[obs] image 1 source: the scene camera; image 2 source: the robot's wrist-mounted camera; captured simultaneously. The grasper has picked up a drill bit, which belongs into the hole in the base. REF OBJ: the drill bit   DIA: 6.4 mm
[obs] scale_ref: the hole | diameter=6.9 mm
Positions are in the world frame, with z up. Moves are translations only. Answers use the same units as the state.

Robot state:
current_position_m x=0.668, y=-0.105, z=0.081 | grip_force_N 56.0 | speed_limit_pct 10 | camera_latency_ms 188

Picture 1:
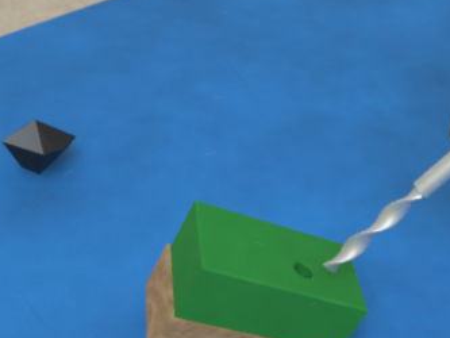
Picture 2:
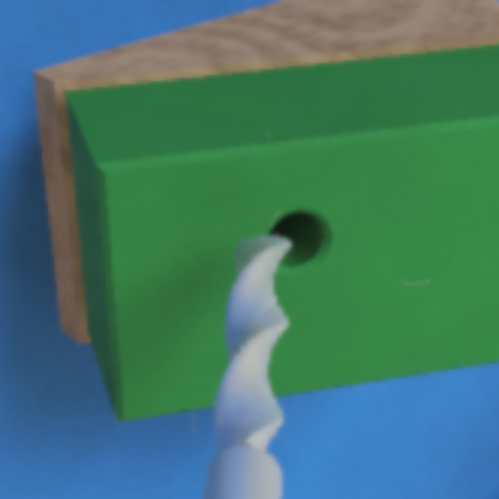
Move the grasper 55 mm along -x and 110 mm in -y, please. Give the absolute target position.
x=0.613, y=-0.215, z=0.081
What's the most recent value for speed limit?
10%
